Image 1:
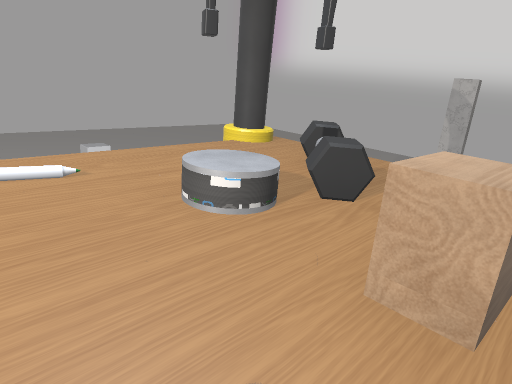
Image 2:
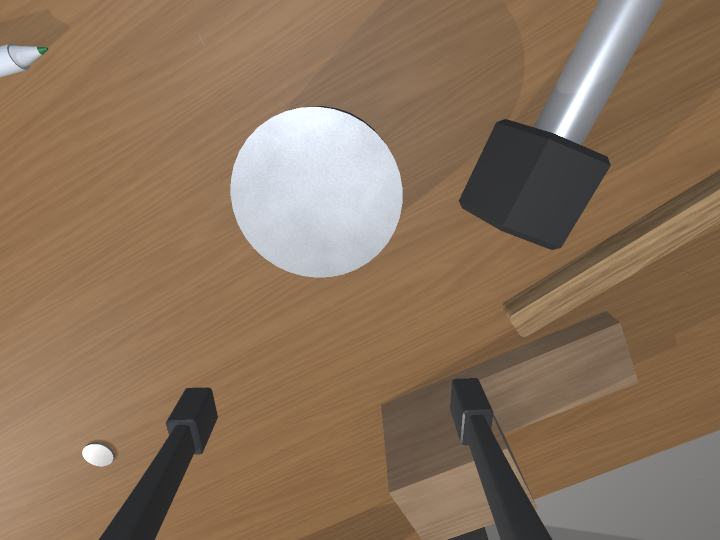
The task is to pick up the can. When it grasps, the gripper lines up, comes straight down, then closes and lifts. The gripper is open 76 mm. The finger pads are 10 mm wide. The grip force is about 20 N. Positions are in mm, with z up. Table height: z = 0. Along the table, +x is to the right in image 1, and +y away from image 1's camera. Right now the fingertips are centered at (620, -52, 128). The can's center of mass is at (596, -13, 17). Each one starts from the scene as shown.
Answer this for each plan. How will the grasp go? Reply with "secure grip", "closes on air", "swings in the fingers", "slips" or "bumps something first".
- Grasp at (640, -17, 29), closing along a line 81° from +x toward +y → slips
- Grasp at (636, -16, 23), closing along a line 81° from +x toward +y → slips
